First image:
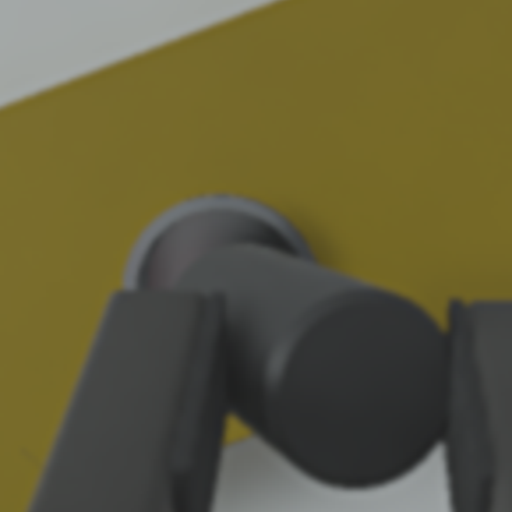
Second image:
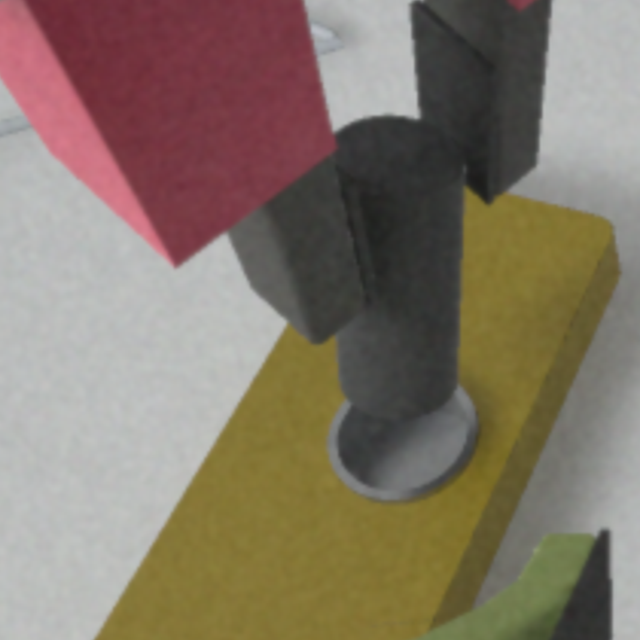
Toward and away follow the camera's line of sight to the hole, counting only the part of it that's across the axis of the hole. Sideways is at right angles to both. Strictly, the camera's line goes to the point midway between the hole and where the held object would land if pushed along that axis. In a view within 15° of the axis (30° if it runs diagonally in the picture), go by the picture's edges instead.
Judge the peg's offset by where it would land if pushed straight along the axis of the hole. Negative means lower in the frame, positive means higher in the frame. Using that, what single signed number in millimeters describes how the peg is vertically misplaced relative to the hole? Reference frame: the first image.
-1.2 mm

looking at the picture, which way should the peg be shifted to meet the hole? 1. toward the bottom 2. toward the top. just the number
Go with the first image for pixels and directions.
2

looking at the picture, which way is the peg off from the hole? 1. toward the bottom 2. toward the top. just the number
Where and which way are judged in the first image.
1

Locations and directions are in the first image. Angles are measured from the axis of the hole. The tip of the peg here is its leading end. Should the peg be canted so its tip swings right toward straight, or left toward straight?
Right

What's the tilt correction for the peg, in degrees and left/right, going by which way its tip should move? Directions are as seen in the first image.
18° right

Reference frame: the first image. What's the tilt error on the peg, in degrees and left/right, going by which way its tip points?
18° left

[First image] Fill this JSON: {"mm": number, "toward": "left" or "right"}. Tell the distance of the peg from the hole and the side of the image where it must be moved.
{"mm": 3.1, "toward": "left"}
